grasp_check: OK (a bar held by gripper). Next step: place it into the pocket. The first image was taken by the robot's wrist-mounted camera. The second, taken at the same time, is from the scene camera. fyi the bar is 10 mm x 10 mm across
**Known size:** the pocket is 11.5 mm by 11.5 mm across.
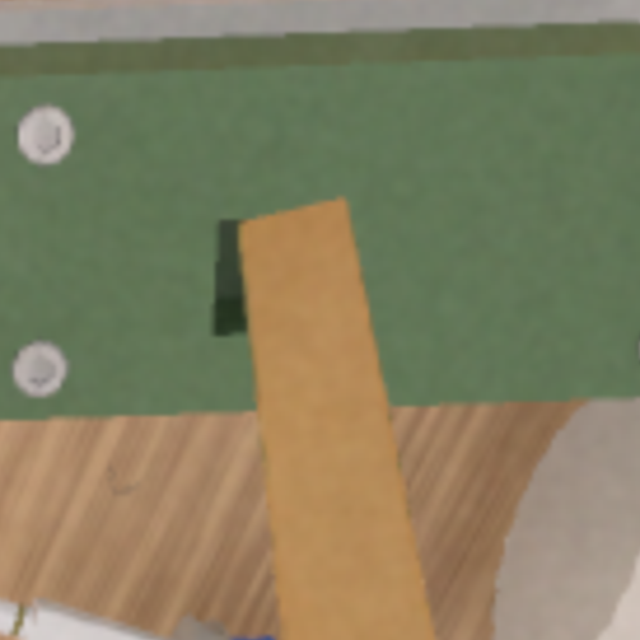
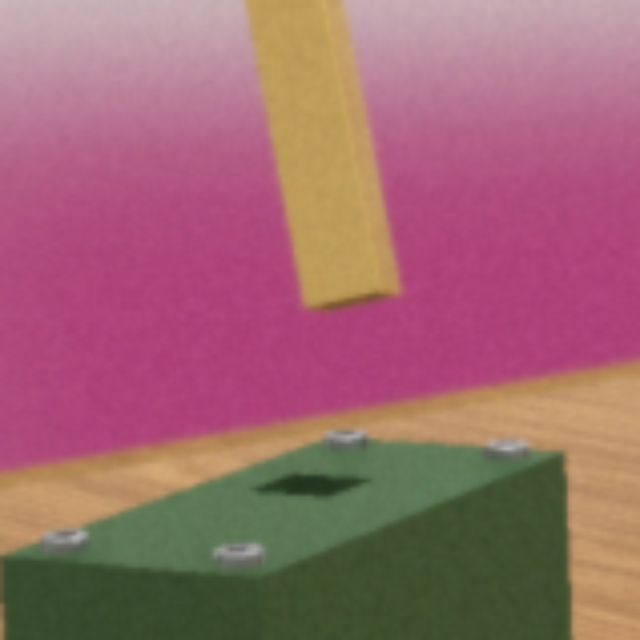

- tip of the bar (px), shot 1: (299, 260)
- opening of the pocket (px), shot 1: (271, 276)
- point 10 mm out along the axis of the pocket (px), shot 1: (293, 295)
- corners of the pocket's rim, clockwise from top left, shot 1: (218, 220), (332, 216), (323, 331), (211, 335)
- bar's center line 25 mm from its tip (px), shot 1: (318, 388)
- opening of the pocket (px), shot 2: (311, 485)
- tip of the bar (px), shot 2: (353, 301)
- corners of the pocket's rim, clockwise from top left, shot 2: (246, 491), (293, 473), (375, 479), (328, 497)
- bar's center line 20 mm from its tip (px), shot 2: (322, 140)
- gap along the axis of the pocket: 22.4 mm
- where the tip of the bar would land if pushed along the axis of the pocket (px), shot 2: (361, 483)
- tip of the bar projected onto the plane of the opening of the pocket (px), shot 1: (248, 222)
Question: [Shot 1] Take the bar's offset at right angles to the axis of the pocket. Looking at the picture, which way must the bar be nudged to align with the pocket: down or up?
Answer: Down
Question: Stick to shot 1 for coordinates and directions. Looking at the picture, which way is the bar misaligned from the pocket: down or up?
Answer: Up
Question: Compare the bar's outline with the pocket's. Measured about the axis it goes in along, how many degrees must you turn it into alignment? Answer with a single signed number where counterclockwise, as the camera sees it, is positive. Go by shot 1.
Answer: -15 degrees
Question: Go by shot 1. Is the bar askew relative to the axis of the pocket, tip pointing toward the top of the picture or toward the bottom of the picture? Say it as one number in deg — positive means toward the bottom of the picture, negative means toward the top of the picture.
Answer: -15
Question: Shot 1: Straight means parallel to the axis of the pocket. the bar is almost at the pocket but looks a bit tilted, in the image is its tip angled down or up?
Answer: its tip is angled up.
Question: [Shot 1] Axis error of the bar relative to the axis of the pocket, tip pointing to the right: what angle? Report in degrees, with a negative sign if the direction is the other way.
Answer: 7
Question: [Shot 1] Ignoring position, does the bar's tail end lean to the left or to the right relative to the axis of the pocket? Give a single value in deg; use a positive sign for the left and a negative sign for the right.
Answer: 7
